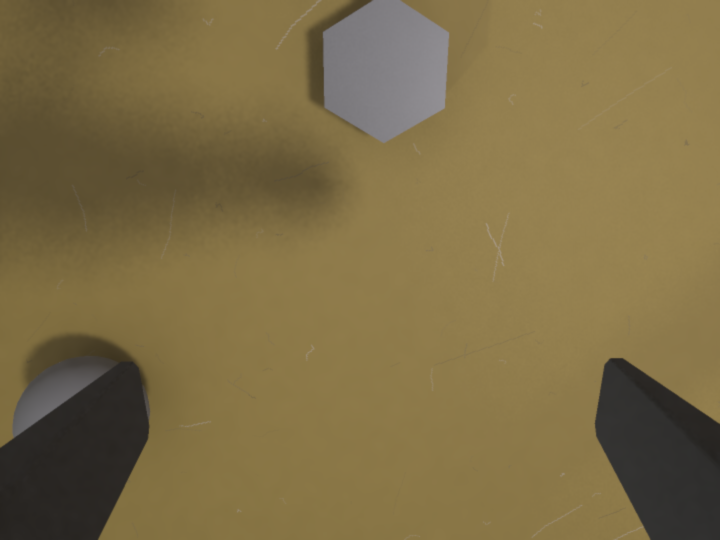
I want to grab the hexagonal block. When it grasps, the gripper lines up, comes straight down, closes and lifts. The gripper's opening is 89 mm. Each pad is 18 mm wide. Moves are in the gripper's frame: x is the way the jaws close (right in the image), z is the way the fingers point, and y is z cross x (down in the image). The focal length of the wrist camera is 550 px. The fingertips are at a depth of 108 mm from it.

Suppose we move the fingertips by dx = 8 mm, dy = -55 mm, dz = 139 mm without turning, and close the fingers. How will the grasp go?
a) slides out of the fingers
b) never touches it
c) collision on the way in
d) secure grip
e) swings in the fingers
d

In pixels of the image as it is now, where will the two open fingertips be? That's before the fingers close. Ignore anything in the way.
(275, 78) and (500, 74)

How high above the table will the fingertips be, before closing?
11 mm

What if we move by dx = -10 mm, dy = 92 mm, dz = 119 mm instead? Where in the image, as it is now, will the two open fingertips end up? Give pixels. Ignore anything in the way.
(250, 419) and (445, 418)

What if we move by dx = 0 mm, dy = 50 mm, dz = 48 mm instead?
(227, 444) and (515, 443)

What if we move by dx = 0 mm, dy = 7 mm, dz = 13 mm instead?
(171, 391) and (571, 389)

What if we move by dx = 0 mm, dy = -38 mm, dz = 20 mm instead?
(151, 183) and (587, 177)
